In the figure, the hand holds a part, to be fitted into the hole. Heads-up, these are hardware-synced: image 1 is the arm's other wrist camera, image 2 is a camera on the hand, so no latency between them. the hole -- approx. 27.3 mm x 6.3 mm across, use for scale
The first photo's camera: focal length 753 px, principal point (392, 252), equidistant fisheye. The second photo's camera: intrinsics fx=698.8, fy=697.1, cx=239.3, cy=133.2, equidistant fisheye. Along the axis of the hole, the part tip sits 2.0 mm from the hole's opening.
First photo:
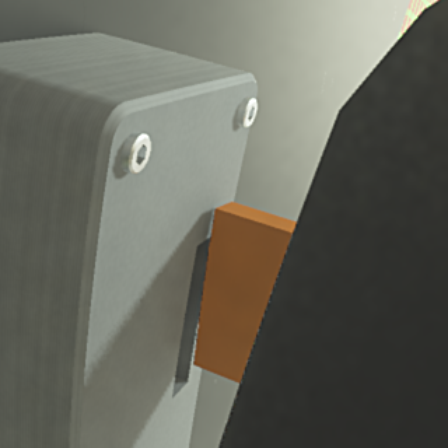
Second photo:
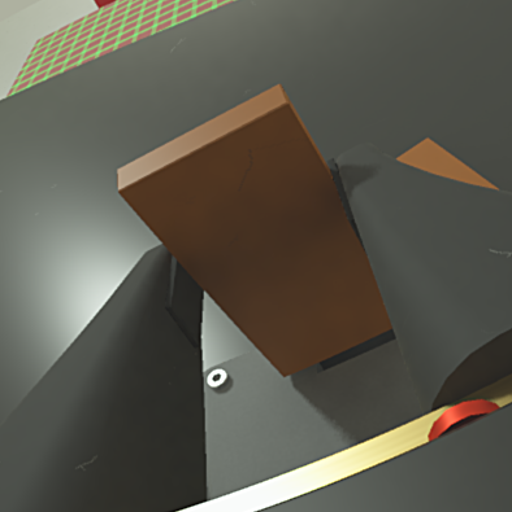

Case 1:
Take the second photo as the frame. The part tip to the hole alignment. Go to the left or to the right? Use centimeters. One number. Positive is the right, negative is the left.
0.66

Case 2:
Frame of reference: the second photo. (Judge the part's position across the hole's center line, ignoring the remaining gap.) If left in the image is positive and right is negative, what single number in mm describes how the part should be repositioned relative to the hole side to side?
-6.6 mm
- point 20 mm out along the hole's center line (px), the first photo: (310, 362)
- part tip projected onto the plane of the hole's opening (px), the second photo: (347, 345)
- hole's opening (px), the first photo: (191, 319)
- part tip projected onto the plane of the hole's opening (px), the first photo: (198, 280)
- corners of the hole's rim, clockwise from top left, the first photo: (197, 246), (214, 233), (188, 381), (171, 399)
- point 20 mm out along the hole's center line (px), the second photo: (345, 262)
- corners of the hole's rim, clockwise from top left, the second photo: (310, 349), (440, 289), (452, 312), (317, 373)
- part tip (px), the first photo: (210, 284)
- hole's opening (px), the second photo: (380, 331)
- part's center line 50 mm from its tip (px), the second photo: (215, 161)

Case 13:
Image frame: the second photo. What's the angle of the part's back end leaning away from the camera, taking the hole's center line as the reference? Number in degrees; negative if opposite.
-5.6

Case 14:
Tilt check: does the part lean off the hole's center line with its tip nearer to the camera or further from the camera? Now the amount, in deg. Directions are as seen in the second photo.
further, 5.6°
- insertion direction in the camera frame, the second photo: [0.42, 0.76, 0.49]
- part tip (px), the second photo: (344, 339)
